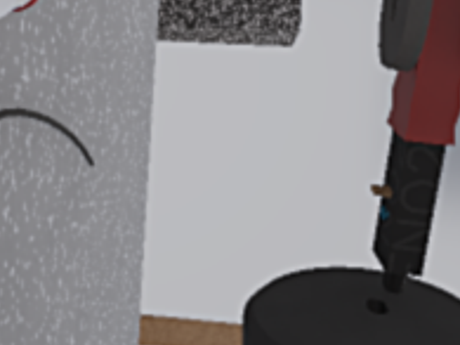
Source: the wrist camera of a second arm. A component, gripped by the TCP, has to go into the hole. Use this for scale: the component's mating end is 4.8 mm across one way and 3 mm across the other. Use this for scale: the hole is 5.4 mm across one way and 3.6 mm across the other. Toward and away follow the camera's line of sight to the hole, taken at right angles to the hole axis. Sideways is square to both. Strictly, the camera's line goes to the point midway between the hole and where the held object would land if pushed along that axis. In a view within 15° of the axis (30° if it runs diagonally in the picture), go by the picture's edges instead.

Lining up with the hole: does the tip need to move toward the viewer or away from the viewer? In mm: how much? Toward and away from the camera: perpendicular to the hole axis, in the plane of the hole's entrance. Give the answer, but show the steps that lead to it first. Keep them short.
Tip at (391, 287), hole at (376, 306)
Gap along the axis ≈ 2.1 mm
Pushed straight in, it lands at (391, 298)
Its miss has a component of 9.8 px away from the viewer
Scale that way ≈ 2.56 px/mm
Offset = 9.8 / 2.56 = 3.8 mm
=> toward, 3.8 mm
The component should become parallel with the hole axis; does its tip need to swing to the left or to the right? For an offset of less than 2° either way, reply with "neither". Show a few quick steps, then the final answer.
Tip at (391, 287)
30 mm back along its center line: (420, 125)
If it were straight, that would be at (402, 124)
The difference has a component of 18.4 px to the right
At about 6.29 px/mm, that's 18.4 / 6.29 = 2.9 mm
Its rear end leans asin(2.9 / 30) = 6° that way, so its tip points to the left
=> right
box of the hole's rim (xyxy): [364, 299, 389, 314]
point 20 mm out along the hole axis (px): (383, 197)
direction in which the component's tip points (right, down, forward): [-0.09, 0.98, 0.19]
